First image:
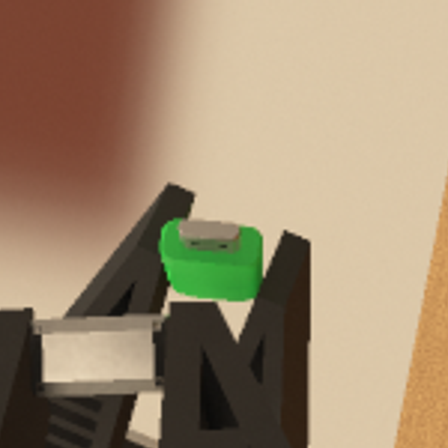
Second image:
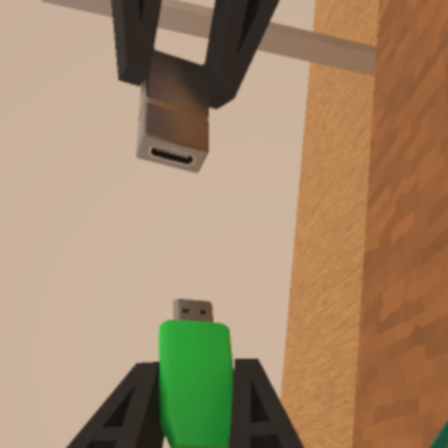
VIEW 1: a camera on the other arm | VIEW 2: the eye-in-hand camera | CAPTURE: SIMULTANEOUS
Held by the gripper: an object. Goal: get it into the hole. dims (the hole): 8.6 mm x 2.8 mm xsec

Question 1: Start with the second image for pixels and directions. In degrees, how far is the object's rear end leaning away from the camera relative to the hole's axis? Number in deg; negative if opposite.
-11

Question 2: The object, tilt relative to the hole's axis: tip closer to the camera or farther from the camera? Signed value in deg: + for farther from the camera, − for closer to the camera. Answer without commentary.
11
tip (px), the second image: (192, 302)
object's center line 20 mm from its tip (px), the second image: (197, 384)
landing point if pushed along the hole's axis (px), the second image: (194, 209)
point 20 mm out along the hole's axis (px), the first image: (141, 345)
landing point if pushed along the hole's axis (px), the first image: (201, 213)

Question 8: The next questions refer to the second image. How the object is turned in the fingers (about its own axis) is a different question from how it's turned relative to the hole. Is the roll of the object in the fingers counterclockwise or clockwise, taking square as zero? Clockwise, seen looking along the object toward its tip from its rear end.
clockwise
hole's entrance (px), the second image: (172, 155)
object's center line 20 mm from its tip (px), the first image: (214, 265)

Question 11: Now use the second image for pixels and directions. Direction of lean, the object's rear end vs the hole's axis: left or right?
right

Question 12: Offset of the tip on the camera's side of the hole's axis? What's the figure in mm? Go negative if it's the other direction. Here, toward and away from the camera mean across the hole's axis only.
-16.8

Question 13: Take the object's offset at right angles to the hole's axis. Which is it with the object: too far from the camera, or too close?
Too far from the camera, 16.8 mm.
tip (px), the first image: (209, 229)

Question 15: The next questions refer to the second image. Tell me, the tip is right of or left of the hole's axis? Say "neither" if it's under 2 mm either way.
right

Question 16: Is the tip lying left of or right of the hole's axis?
right

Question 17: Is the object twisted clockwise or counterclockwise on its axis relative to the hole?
counterclockwise
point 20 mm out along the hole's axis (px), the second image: (168, 241)
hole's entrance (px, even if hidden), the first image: (125, 349)

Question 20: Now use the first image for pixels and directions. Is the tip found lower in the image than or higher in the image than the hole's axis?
higher
